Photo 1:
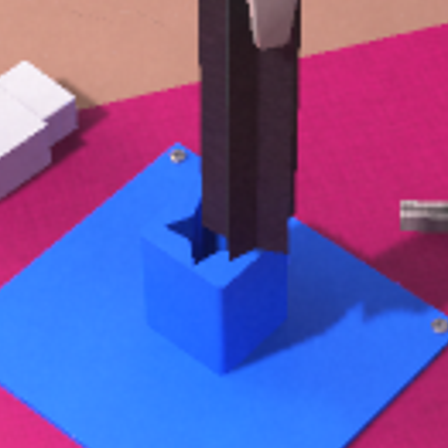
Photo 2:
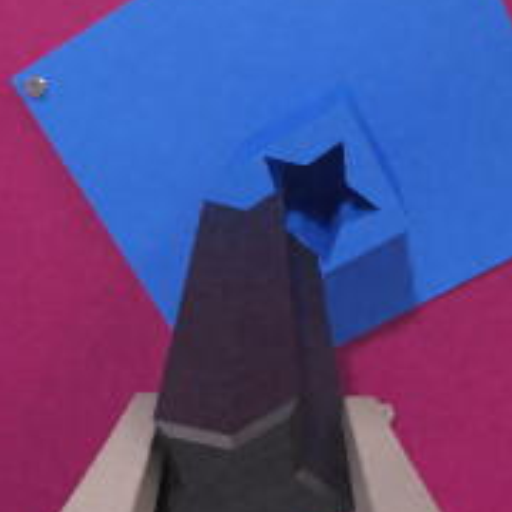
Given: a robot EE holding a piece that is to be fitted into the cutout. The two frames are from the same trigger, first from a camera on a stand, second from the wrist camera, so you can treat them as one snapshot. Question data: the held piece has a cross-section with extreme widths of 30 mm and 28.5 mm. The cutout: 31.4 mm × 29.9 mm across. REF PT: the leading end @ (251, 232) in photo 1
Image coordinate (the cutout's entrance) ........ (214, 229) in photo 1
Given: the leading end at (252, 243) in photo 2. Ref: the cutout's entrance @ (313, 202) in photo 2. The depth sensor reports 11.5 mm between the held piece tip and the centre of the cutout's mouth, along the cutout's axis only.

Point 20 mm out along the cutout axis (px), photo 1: (213, 188)
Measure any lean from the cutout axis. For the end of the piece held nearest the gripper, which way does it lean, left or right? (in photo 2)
right
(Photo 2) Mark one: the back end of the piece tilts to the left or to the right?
right
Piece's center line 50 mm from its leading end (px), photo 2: (249, 320)
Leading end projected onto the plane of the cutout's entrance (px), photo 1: (251, 255)
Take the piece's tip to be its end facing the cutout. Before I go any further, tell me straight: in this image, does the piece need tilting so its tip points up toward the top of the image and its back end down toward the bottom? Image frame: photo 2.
No
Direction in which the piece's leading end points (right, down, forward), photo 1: [-0.02, 0.73, 0.69]
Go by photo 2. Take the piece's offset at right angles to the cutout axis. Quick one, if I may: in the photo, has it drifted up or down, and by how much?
Down, 7.8 mm
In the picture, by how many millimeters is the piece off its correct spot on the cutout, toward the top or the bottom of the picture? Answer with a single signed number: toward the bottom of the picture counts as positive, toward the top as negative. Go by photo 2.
+7.8 mm
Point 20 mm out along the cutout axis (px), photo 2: (311, 221)
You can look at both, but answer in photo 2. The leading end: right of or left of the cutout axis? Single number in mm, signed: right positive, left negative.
-14.1
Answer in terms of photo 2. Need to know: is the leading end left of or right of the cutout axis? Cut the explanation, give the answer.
Left
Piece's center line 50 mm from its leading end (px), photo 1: (252, 114)
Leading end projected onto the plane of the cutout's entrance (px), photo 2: (256, 231)
